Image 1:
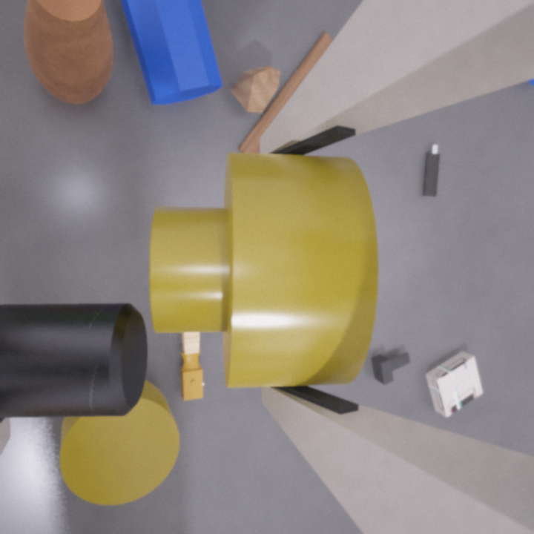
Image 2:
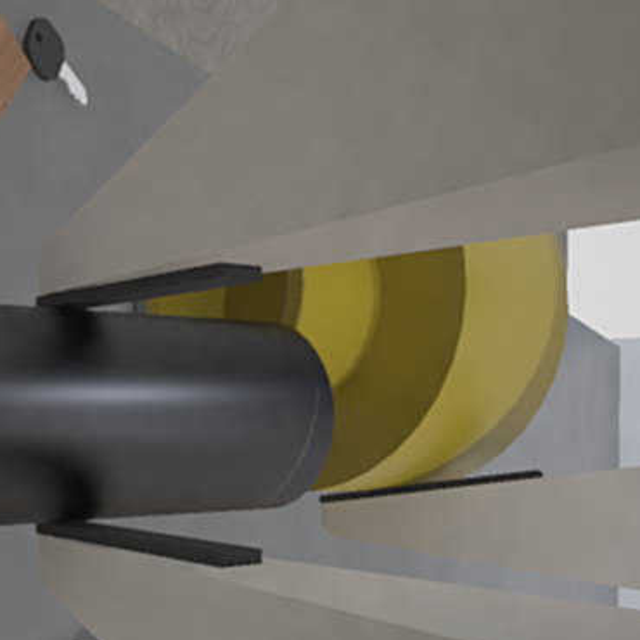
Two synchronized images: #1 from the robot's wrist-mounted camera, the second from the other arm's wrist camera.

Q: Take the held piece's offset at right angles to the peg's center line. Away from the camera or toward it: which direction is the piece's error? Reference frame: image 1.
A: Away from the camera.
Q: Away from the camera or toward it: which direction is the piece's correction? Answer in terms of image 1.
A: Toward the camera.
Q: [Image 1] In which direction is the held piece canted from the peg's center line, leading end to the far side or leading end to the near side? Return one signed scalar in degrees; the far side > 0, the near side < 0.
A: -6.9
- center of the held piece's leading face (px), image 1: (157, 269)
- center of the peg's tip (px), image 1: (135, 358)
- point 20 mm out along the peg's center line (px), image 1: (225, 357)
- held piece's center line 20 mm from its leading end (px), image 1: (237, 269)
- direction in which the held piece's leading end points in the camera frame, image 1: [-0.99, -0.01, -0.13]
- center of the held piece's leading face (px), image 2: (218, 293)
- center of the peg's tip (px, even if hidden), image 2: (274, 415)
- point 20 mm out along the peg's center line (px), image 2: (377, 415)
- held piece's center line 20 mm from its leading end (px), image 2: (306, 307)
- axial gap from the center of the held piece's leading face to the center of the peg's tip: 2 mm
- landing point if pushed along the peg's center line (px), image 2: (206, 292)
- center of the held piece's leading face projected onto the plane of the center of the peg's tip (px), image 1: (147, 269)
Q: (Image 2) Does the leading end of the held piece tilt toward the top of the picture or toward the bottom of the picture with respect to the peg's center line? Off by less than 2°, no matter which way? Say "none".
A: up
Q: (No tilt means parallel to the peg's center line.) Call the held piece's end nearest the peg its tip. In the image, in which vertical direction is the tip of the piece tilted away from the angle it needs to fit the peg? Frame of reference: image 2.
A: Up
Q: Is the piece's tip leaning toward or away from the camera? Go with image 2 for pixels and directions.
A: It's leaning toward the camera.
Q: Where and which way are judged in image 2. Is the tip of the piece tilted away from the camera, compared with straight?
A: No
